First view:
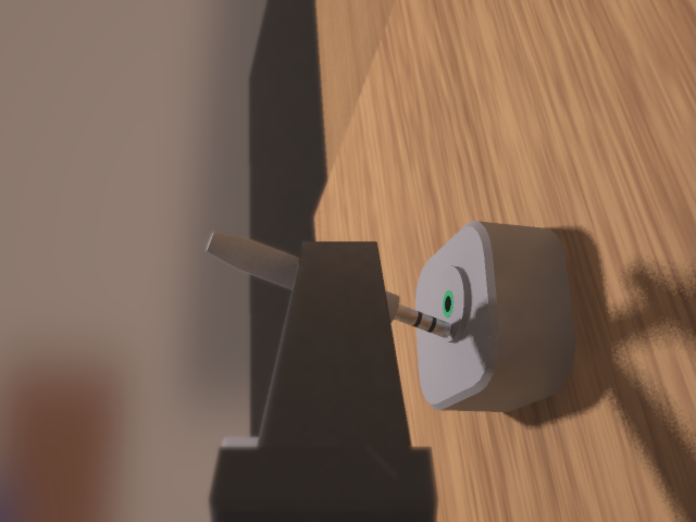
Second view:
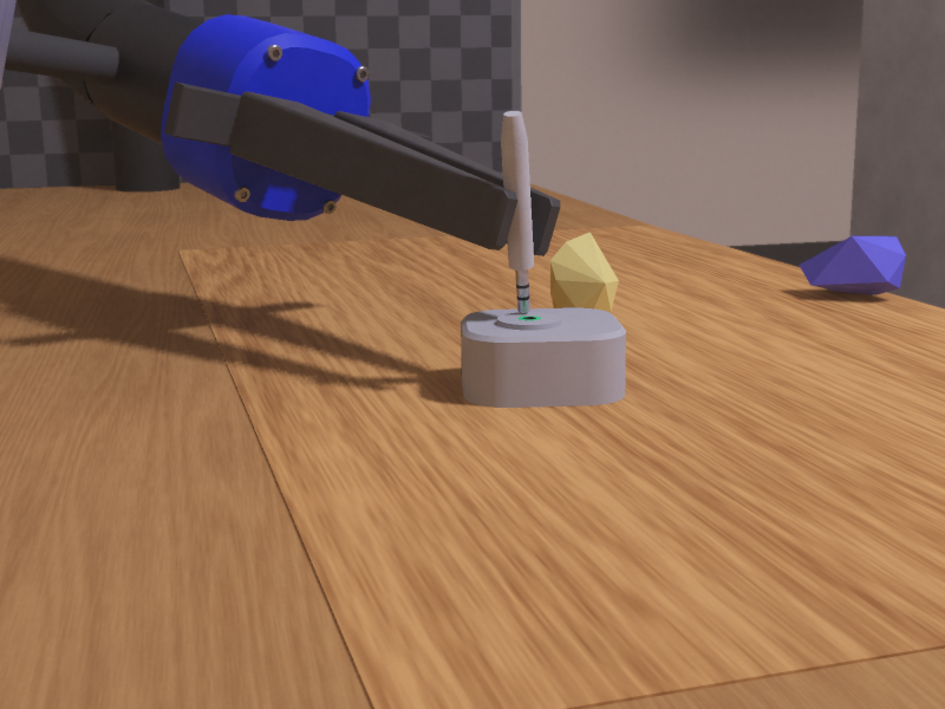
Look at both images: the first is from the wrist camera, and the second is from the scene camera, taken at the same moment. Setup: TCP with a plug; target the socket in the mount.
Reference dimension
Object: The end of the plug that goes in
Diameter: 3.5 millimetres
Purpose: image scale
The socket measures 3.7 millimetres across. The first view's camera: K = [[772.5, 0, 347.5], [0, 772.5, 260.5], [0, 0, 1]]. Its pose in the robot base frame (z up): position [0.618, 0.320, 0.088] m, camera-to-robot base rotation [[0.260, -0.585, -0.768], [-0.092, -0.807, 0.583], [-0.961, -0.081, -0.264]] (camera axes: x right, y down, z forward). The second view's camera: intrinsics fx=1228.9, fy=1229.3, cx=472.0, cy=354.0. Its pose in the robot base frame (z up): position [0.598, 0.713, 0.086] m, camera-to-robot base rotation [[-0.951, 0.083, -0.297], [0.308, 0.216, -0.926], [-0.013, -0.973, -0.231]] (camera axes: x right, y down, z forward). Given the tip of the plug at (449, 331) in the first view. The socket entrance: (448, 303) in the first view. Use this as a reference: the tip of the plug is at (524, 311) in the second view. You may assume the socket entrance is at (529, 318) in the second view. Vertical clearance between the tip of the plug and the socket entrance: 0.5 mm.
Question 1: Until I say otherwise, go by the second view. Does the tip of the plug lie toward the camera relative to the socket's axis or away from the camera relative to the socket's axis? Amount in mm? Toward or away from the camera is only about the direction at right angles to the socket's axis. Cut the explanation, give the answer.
Away, 6.6 mm

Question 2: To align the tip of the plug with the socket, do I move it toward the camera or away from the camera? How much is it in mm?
Toward, 6.6 mm

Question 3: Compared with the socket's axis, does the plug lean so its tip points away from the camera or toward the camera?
Away

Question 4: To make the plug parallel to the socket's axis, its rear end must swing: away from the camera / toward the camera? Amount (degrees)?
Away, 16°

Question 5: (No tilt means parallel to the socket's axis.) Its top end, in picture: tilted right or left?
left

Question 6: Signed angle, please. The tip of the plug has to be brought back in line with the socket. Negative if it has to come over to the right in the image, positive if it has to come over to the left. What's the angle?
3°

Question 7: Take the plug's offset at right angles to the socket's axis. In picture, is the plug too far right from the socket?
No
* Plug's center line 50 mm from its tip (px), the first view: (236, 251)
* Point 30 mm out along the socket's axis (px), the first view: (318, 294)
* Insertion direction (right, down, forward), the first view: [0.96, 0.08, 0.26]
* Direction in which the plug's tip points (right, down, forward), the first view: [0.91, 0.35, 0.22]
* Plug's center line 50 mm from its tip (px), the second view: (513, 135)
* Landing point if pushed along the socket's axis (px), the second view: (524, 313)
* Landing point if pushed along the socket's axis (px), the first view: (451, 331)

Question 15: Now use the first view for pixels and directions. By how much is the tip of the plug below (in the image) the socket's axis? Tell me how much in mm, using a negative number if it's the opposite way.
6.1

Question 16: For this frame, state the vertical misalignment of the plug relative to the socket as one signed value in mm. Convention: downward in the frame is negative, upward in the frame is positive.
-6.1 mm
